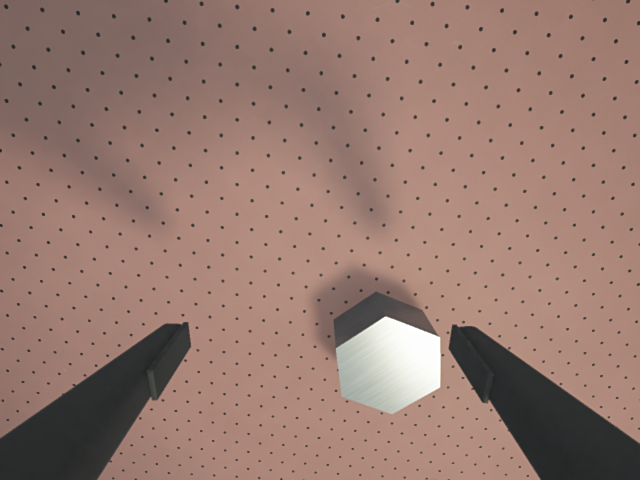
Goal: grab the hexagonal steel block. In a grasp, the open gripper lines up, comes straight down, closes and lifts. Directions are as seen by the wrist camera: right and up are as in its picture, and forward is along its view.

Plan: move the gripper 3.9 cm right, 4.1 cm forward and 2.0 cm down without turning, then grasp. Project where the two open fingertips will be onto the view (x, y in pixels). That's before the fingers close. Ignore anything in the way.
[311, 351] and [498, 352]

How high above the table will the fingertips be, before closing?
1.2 cm

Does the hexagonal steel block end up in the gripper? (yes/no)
yes
